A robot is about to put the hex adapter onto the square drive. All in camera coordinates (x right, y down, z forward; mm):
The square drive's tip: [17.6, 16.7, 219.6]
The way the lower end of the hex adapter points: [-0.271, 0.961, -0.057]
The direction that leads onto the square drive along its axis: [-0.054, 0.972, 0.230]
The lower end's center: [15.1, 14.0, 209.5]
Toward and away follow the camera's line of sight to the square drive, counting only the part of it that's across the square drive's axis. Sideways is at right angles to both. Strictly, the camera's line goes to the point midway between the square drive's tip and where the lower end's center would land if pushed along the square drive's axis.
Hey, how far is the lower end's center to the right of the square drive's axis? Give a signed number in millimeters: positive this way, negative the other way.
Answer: -1.9

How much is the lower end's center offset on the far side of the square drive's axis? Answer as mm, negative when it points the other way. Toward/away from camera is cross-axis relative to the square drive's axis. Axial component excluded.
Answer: -9.4

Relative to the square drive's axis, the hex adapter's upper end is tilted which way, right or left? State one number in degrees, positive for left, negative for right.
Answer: -11.1

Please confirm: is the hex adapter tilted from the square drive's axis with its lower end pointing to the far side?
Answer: no
